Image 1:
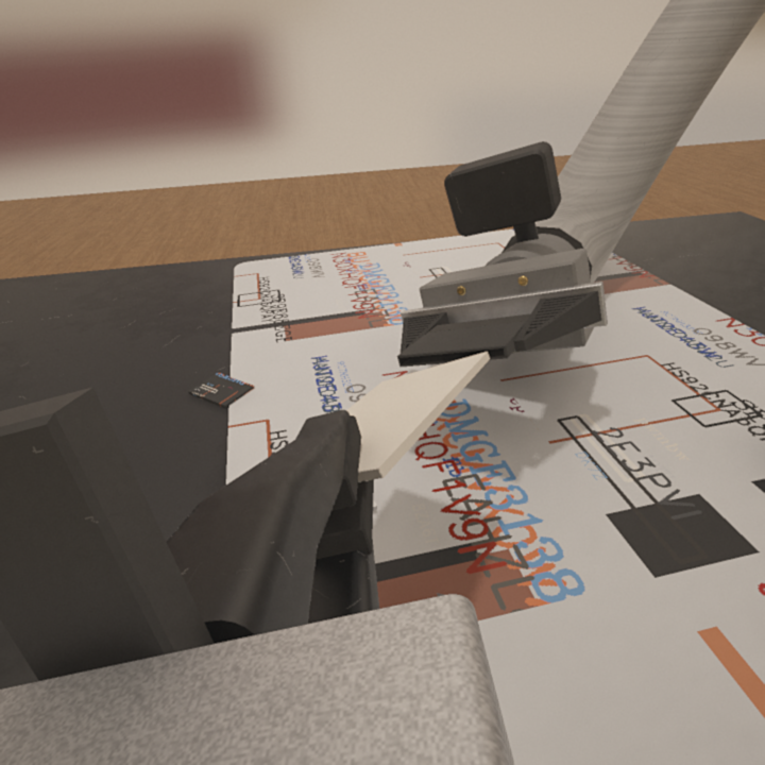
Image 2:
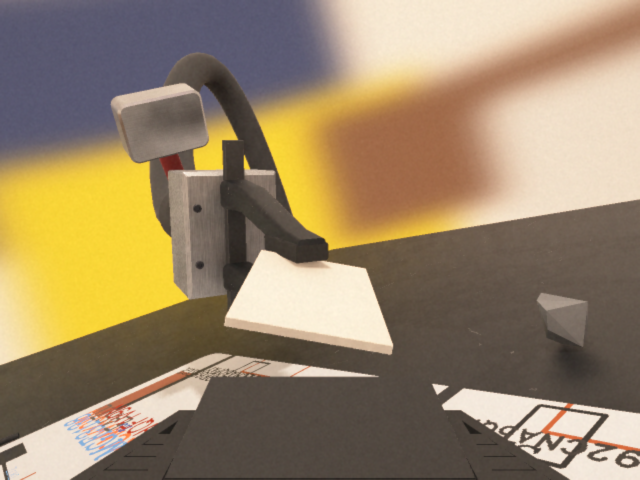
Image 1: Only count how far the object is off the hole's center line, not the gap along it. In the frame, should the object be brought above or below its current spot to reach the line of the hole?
Below

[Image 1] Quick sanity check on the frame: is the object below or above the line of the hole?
Above

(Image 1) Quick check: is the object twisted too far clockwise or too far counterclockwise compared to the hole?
counterclockwise

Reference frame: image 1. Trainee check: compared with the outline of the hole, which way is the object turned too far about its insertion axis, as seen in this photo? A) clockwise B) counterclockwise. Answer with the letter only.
B

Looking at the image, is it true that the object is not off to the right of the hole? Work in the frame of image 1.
No

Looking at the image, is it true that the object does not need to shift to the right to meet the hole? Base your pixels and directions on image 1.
Yes

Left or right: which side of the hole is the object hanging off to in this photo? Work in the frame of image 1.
right

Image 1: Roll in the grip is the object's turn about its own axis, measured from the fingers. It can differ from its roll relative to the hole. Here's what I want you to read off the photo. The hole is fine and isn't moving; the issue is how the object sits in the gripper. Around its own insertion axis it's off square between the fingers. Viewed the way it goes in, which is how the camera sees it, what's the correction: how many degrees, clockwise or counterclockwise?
10 degrees clockwise

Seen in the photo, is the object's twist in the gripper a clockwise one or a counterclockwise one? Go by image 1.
It's a counterclockwise twist.

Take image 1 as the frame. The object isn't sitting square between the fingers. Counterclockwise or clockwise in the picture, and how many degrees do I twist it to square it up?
Clockwise, 10°
